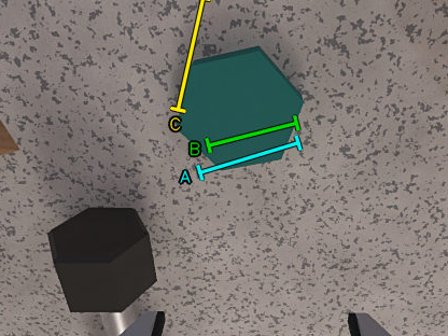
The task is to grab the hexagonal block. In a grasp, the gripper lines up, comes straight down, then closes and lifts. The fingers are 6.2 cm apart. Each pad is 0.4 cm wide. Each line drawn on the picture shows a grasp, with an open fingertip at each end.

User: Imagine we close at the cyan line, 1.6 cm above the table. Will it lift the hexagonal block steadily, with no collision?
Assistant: No.
